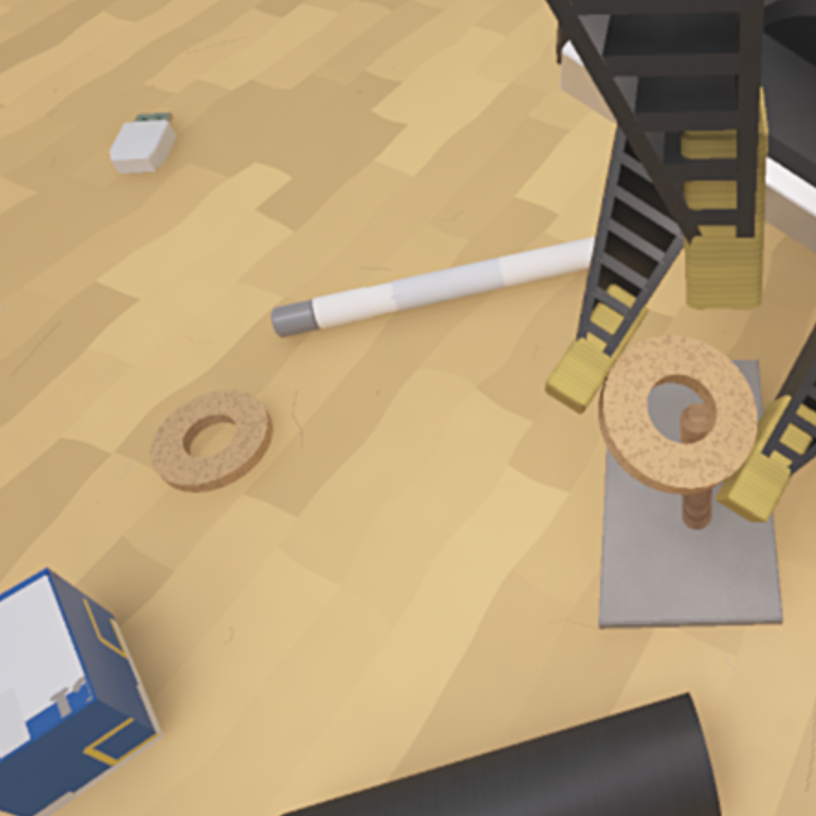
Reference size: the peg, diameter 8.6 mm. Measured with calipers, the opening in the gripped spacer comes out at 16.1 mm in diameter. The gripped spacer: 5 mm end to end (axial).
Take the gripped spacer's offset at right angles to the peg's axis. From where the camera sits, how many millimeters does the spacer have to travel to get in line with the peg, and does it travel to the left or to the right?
5 mm, to the right

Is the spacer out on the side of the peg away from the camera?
No

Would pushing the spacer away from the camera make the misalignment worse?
No

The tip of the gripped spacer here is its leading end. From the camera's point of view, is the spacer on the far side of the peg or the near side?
The near side

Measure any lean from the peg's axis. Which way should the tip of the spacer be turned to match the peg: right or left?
Right

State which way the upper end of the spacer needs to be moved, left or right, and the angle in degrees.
Left, 19 degrees

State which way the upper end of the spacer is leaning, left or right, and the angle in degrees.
Right, 19 degrees

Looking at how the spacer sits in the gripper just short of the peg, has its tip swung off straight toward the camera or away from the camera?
Its tip has swung 12° away from the camera.
